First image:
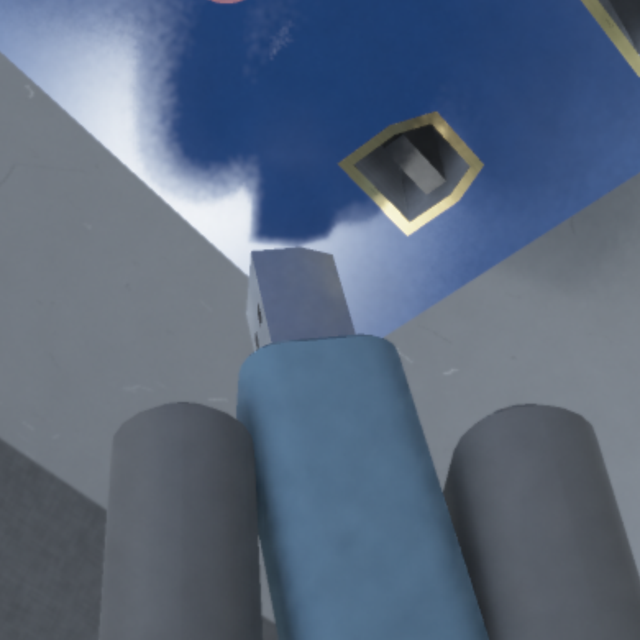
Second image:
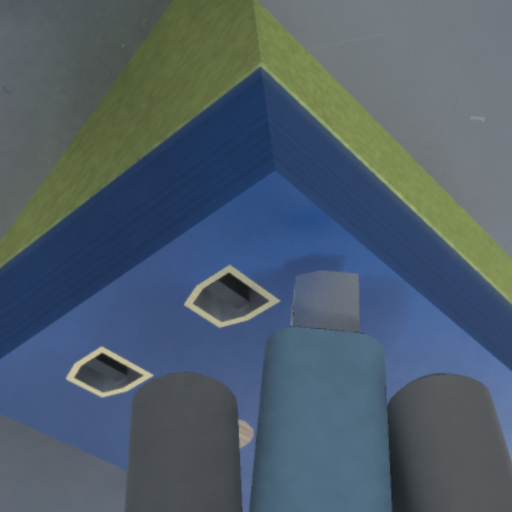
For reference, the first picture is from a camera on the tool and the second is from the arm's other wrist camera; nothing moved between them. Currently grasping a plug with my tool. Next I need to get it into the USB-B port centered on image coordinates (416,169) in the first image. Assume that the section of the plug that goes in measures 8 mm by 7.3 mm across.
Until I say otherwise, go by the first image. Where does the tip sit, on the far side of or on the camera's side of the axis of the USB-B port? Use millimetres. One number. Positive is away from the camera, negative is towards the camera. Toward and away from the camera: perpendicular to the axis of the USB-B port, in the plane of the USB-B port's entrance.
5.6
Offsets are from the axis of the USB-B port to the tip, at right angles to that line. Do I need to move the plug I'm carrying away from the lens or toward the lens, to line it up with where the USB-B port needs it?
I need to move it toward the lens.
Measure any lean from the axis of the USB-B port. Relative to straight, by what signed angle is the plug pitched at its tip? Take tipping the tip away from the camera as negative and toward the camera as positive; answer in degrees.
+11°
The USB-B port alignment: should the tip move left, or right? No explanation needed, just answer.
right
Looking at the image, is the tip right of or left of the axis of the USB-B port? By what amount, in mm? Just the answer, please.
12.3 mm left
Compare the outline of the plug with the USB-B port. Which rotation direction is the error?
Clockwise
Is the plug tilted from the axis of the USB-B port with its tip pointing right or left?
left
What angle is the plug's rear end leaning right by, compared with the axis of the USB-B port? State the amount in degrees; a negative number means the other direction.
7
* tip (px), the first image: (288, 278)
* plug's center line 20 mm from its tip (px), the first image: (334, 460)
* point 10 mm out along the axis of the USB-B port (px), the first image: (429, 233)
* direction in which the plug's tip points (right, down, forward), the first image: [-0.14, -0.74, 0.66]
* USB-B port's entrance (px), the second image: (228, 299)
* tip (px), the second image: (323, 294)
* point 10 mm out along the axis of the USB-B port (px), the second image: (233, 361)
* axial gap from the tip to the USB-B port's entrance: 6.0 mm
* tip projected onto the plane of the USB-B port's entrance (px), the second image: (317, 258)
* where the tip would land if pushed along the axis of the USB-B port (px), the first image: (287, 239)
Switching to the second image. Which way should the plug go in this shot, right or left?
It should go left.
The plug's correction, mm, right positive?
-12.1 mm
